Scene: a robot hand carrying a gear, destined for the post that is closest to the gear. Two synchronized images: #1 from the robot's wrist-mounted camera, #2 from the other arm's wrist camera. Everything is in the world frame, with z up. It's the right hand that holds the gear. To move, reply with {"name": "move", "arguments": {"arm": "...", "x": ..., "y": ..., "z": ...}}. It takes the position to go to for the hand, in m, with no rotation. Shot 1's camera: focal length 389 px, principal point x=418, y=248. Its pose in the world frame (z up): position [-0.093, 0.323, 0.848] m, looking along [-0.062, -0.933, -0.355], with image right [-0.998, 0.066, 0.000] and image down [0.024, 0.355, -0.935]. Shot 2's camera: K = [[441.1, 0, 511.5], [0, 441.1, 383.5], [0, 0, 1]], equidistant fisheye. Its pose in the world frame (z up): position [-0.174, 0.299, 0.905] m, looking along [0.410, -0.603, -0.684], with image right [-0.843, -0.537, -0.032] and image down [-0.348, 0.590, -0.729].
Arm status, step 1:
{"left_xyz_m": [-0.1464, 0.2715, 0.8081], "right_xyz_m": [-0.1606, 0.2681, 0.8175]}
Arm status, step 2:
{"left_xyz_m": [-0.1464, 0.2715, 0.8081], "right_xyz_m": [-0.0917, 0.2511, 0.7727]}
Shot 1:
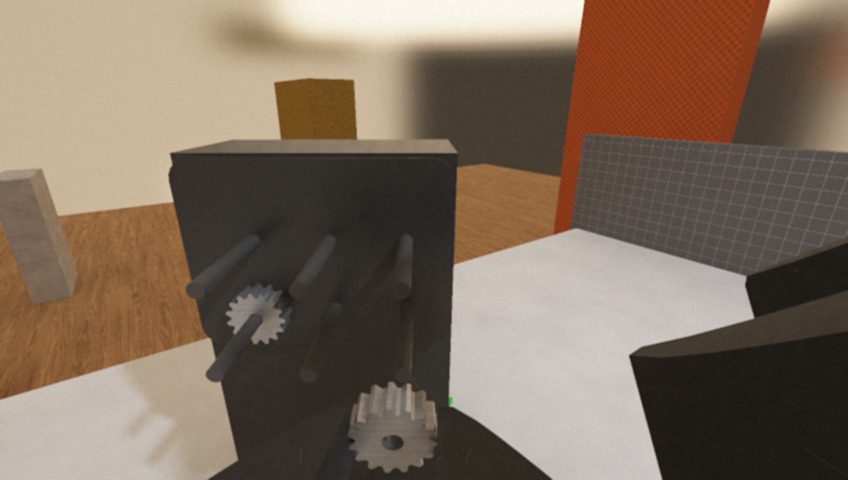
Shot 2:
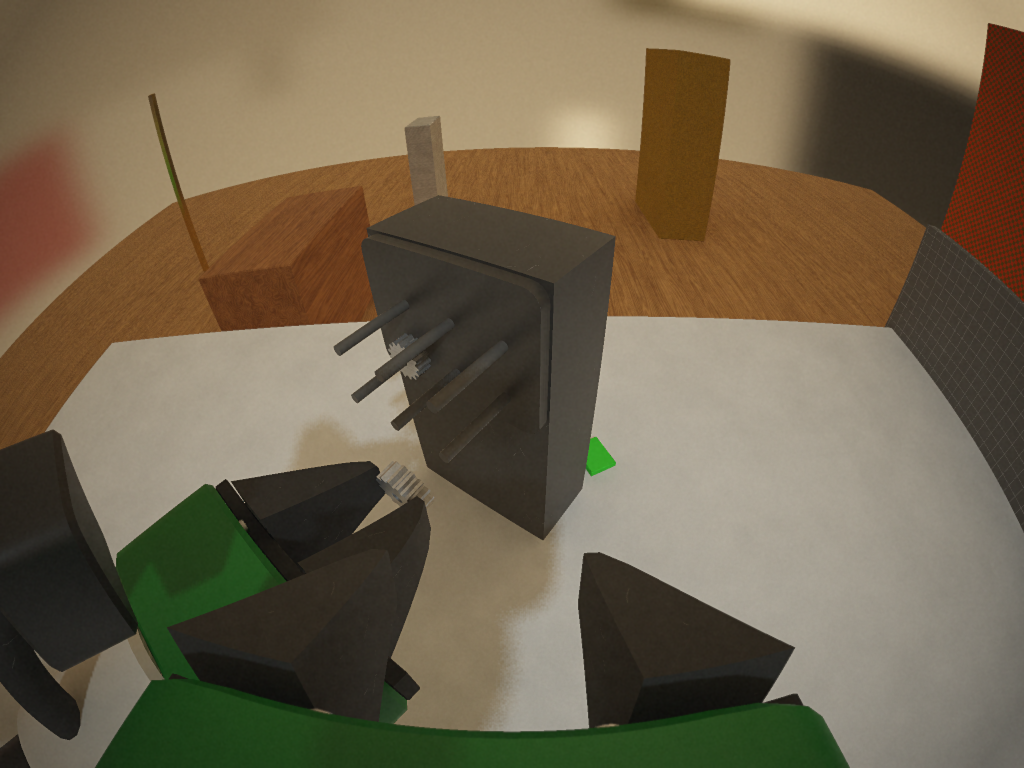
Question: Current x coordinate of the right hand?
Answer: -0.0917 m

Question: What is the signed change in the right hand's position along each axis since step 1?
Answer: [0.0689, -0.0170, -0.0448]

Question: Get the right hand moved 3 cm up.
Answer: {"name": "move", "arguments": {"arm": "right", "x": -0.0917, "y": 0.2511, "z": 0.8027}}

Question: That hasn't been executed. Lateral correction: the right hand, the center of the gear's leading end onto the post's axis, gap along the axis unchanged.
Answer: {"name": "move", "arguments": {"arm": "right", "x": -0.0933, "y": 0.2512, "z": 0.7722}}
